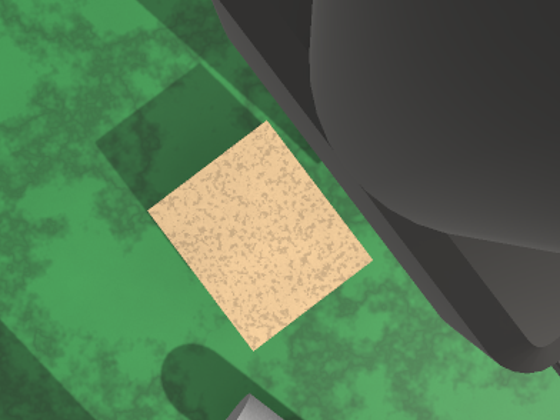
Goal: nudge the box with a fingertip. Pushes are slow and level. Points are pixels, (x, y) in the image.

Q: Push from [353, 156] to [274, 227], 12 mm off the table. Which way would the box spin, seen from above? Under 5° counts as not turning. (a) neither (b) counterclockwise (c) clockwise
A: a
